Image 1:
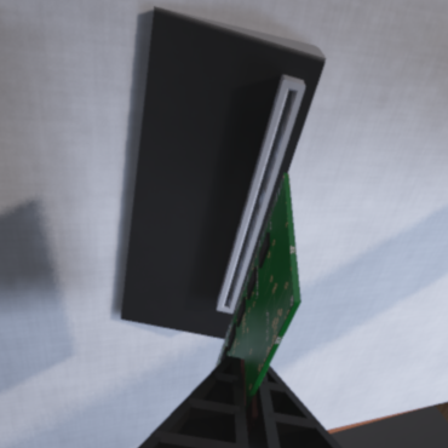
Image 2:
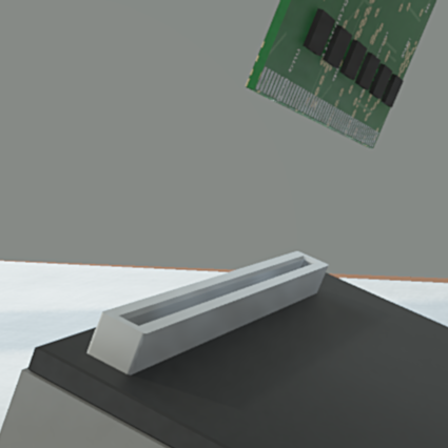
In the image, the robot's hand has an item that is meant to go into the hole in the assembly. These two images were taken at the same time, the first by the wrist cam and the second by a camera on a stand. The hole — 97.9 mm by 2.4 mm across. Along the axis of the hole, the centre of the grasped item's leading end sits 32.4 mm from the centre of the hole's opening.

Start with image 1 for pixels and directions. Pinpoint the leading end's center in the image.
(244, 289)
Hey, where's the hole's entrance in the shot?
(253, 217)
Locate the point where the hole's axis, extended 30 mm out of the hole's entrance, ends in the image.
(254, 258)
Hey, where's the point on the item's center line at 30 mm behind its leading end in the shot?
(242, 353)
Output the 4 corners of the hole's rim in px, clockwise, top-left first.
(287, 95), (293, 97), (229, 305), (224, 304)
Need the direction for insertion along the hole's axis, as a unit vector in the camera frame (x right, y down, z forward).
[0.01, -0.65, 0.76]
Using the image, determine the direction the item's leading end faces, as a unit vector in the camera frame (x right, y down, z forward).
[0.02, -0.73, 0.68]
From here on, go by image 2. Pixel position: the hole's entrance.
(237, 283)
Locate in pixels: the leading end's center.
(321, 124)
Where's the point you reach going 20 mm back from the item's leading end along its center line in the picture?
(363, 25)
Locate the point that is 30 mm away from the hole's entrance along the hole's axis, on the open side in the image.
(296, 135)
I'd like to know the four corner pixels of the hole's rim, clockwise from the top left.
(128, 315), (302, 257), (312, 261), (141, 321)
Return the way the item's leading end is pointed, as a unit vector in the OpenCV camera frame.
[-0.35, 0.92, 0.16]
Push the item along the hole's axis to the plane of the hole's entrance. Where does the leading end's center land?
(259, 277)
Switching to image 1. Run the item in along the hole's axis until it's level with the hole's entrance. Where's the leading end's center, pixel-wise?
(244, 243)
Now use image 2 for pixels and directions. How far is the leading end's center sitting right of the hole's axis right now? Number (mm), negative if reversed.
3.5
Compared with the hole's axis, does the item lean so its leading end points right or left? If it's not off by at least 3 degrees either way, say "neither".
neither
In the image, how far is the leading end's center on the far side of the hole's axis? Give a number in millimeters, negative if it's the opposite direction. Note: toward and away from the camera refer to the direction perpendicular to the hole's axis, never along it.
12.0
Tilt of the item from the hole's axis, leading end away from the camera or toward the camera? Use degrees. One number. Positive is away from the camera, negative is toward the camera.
-6
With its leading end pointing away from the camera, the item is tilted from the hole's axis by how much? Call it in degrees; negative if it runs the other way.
-6
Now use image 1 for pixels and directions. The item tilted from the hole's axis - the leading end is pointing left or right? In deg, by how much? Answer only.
Right, 1 degree
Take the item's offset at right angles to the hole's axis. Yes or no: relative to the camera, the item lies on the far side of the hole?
Yes
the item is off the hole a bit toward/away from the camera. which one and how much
away, 11.9 mm
